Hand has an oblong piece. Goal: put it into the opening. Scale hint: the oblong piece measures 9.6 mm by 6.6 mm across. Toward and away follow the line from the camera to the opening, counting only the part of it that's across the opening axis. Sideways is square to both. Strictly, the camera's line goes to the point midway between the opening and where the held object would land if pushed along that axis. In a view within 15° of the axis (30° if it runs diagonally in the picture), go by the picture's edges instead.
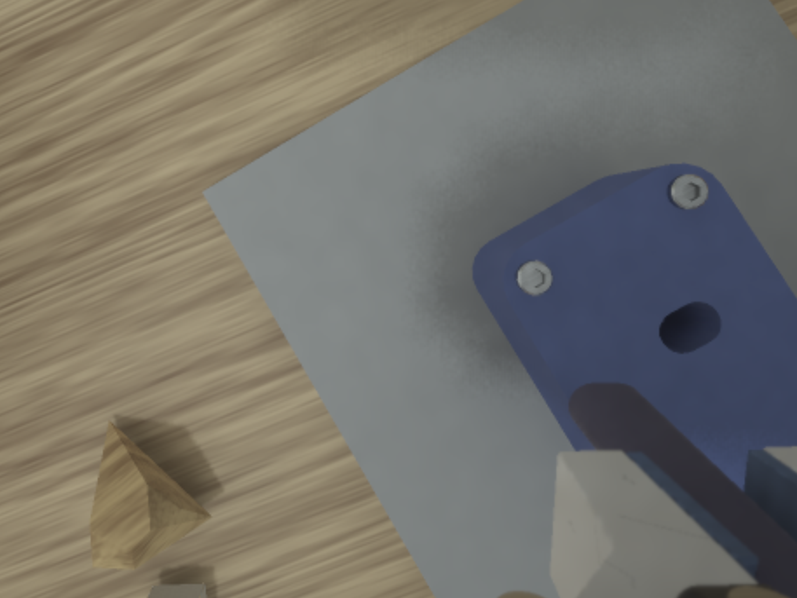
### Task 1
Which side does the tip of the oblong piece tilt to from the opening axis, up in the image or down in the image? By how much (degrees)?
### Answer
up, 11°
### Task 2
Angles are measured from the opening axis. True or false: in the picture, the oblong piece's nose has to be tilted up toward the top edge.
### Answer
False
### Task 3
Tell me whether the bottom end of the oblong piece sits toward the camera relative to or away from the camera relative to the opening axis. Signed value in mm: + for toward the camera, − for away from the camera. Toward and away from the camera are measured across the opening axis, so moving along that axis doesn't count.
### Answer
+17.2
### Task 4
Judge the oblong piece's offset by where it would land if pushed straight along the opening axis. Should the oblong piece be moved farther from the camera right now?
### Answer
Yes
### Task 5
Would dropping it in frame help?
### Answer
No
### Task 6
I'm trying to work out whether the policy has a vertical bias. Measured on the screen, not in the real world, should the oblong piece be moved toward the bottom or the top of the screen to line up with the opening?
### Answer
Top
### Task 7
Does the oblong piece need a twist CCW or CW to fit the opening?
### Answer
It needs a 30° twist CCW.
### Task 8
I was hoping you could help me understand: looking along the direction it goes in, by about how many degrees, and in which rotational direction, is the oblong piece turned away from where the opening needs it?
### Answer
30° clockwise
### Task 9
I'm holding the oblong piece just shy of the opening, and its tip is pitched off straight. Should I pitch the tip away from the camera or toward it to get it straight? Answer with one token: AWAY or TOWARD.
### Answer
AWAY
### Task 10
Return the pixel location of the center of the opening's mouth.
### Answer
(690,327)
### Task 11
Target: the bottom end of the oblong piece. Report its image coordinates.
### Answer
(604,404)
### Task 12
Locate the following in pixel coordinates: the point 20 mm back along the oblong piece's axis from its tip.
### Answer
(685,494)
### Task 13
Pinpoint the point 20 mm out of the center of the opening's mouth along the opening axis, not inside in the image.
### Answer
(773,350)
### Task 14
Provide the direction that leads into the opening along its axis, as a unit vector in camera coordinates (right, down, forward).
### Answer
[0.11, 0.04, 0.99]
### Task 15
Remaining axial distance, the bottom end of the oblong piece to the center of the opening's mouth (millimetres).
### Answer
20.8 mm
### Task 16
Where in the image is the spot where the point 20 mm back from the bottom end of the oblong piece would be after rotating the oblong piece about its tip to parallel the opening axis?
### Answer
(684,455)
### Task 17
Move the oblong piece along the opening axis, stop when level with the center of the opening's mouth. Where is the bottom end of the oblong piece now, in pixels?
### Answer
(551,370)
